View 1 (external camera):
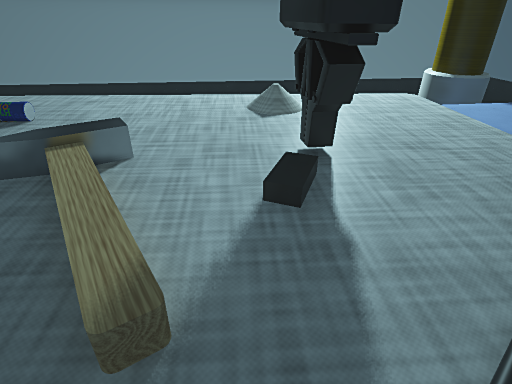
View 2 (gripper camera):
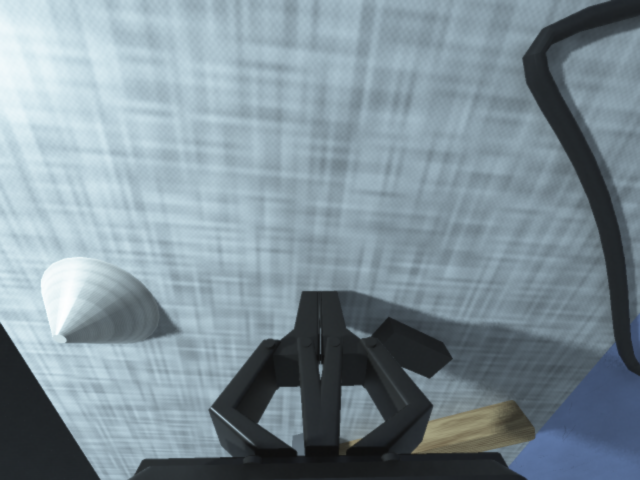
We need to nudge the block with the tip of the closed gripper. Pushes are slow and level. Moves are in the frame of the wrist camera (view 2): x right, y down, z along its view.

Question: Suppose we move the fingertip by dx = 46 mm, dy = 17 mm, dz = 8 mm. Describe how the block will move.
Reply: It slides, and turns clockwise by about 10° (seen from above).

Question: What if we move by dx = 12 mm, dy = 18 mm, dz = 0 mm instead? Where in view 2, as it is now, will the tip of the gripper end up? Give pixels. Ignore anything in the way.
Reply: [341, 335]

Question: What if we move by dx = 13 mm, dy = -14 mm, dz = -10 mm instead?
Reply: [343, 284]
